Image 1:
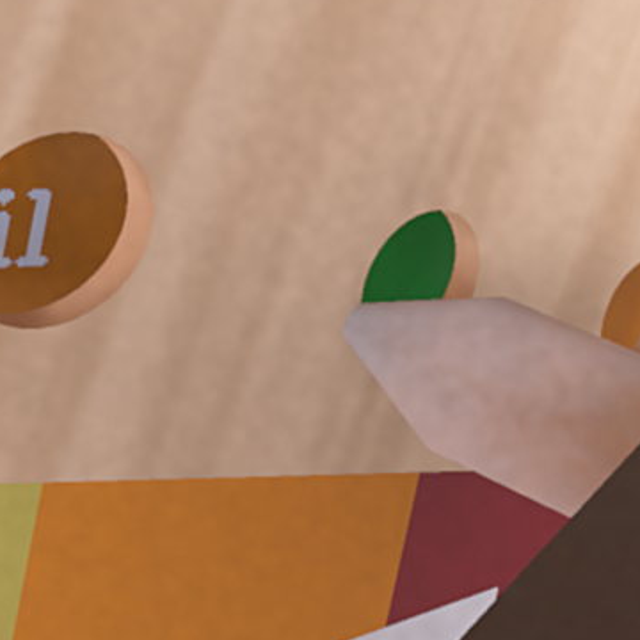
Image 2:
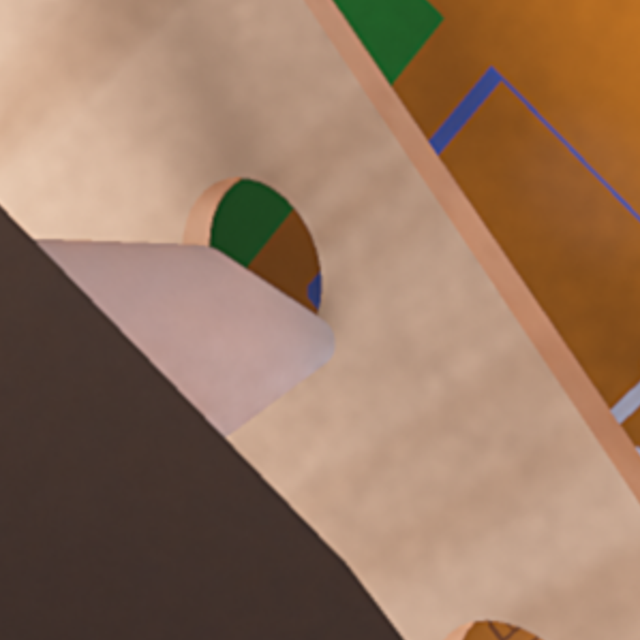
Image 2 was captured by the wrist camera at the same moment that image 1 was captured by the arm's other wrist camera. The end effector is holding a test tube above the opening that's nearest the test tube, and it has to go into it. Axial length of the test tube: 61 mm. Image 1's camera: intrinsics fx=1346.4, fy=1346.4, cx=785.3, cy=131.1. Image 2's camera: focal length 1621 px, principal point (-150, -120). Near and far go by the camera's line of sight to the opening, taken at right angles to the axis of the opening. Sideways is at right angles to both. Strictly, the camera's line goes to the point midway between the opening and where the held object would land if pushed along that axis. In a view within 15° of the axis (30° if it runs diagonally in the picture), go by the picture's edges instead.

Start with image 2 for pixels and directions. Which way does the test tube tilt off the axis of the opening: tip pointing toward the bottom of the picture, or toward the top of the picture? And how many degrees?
10° down

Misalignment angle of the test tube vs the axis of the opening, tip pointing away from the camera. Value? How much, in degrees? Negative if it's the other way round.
-2

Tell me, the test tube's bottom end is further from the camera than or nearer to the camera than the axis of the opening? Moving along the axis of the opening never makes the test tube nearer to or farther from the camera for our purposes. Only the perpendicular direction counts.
Nearer

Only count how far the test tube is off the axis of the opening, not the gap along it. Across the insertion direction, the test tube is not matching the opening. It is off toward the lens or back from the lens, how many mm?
Toward the lens, 6 mm.
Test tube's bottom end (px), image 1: (357, 322)
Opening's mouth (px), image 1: (423, 283)
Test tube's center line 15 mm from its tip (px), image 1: (498, 385)
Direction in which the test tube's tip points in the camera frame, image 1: [-0.89, -0.30, 0.34]
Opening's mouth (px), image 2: (249, 266)
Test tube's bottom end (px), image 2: (317, 341)
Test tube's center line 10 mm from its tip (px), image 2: (221, 341)
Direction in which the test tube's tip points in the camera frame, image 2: [0.85, 0.14, 0.50]
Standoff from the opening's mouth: 2 mm
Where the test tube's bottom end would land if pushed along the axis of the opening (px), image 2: (333, 336)
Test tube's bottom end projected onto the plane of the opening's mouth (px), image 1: (342, 314)
